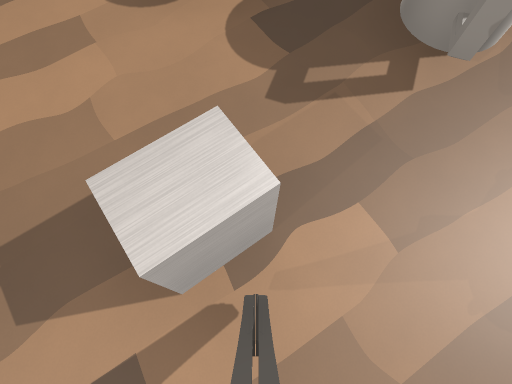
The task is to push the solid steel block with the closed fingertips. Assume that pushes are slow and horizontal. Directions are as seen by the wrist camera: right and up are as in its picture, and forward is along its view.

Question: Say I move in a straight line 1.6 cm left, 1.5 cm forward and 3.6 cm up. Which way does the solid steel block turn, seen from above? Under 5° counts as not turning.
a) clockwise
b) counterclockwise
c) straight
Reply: b
